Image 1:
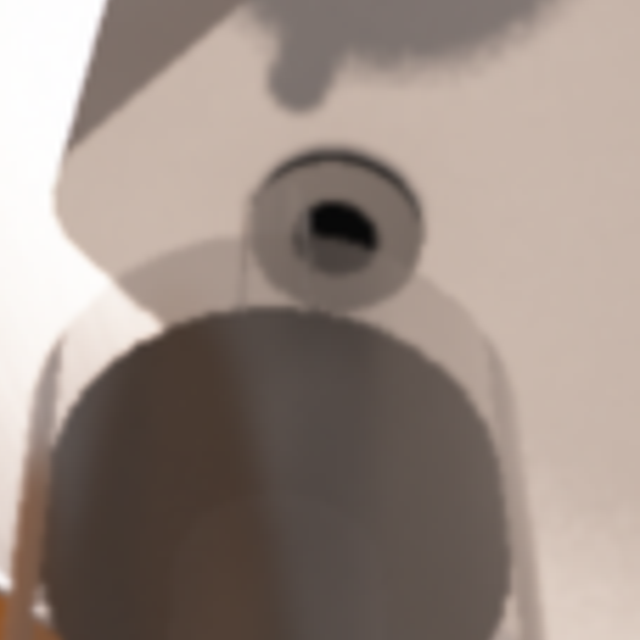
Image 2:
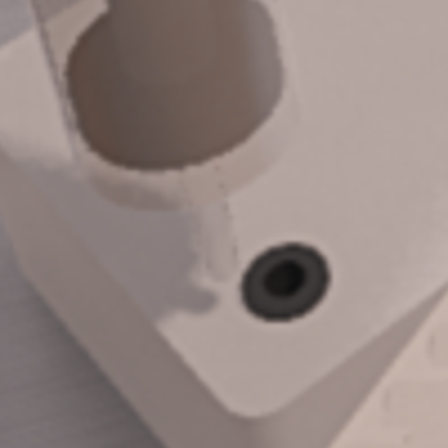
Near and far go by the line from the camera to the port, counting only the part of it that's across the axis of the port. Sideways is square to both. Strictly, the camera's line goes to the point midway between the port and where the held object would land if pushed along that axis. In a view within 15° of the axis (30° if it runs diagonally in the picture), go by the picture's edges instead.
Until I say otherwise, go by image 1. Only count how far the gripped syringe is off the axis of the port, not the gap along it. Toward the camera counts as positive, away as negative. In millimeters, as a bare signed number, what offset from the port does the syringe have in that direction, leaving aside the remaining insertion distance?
5.0
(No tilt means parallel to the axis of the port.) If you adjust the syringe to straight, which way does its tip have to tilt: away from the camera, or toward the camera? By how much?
Toward the camera, 2.1 degrees
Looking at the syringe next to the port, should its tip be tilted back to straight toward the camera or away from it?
Its tip should be tilted back toward the camera.
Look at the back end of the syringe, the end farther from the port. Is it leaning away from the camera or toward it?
Toward it
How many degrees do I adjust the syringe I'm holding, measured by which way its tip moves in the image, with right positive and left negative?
4.6°
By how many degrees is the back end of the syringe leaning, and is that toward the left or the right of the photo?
4.6°, toward the right.
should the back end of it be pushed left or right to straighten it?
left
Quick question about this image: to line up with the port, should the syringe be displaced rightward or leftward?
It should be displaced rightward.
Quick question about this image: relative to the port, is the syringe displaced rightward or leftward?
It's displaced leftward.
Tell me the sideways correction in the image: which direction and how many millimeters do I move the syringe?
Right, 3.6 mm
